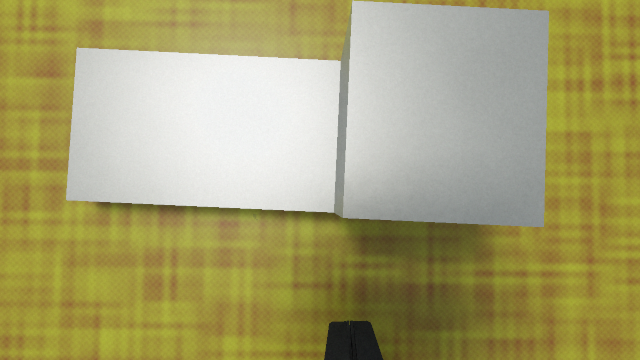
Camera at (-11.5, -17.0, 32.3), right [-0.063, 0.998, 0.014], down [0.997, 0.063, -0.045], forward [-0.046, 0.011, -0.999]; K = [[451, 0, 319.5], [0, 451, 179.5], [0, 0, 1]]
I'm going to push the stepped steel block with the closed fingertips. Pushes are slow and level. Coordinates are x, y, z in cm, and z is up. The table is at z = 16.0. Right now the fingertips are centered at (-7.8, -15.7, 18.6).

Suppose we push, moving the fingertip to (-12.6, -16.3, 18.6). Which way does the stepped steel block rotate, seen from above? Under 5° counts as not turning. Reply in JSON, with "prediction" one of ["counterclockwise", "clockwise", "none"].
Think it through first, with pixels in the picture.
The push goes from (349, 324) to (340, 165).
In the picture, it goes mostly up.
The center of mass is at (337, 133).
The push's line passes through the center of mass.
Pushing up, through the center of mass, slides it with almost no turn.
Answer: {"prediction": "none"}
